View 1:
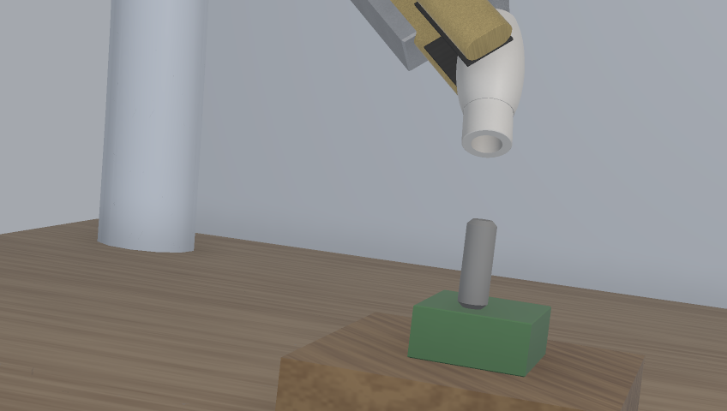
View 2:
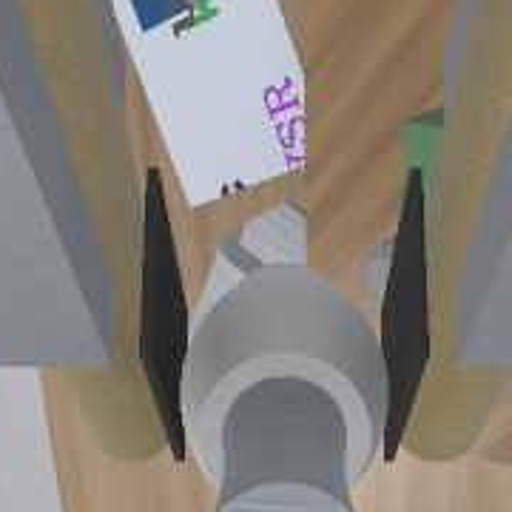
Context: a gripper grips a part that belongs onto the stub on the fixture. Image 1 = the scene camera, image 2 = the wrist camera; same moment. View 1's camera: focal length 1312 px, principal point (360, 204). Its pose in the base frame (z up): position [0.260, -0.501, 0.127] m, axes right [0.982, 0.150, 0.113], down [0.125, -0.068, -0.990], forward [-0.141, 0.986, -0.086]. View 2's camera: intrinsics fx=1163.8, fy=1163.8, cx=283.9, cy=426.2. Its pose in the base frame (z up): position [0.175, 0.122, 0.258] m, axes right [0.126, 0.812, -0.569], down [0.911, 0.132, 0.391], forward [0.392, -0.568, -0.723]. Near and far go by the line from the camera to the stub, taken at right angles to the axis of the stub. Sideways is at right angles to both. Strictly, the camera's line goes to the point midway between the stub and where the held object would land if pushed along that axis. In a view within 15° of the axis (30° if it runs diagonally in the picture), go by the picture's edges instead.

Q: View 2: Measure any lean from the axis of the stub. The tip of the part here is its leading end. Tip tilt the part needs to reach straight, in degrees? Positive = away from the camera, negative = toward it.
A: -34.4°

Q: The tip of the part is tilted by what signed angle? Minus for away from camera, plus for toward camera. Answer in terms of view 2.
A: -34.4°

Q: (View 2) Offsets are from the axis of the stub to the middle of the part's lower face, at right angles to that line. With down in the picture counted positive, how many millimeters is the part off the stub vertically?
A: -2.2 mm

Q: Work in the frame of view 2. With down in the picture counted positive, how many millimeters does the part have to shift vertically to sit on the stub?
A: 2.2 mm

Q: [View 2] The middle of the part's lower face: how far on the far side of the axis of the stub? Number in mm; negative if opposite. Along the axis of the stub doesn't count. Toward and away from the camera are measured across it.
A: 0.0

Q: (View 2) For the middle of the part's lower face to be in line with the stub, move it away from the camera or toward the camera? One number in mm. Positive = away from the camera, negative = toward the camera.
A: 0.0
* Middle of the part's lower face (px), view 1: (486, 144)
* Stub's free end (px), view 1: (482, 219)
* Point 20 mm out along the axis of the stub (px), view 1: (488, 169)
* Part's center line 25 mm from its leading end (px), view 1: (489, 92)
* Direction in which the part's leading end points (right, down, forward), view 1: [-0.09, 0.85, -0.52]
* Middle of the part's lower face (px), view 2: (284, 320)
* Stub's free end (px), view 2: (382, 278)
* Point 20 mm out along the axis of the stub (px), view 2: (323, 313)
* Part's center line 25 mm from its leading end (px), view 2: (284, 359)
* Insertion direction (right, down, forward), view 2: [0.57, -0.39, 0.72]
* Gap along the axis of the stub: 29.6 mm
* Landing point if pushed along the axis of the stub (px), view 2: (376, 268)
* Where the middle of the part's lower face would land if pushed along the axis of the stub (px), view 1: (477, 219)
